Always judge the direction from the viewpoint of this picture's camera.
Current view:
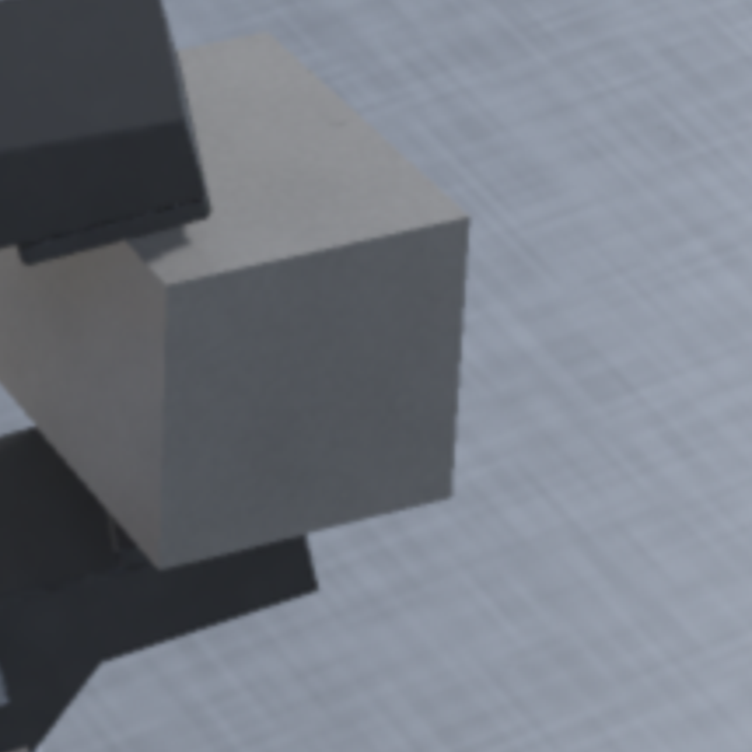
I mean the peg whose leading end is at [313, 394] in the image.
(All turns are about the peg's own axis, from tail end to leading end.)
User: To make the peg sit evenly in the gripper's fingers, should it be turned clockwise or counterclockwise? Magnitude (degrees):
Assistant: counterclockwise, 16 deg

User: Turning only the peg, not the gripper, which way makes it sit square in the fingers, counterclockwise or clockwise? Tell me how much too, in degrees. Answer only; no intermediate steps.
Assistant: counterclockwise, 16 deg
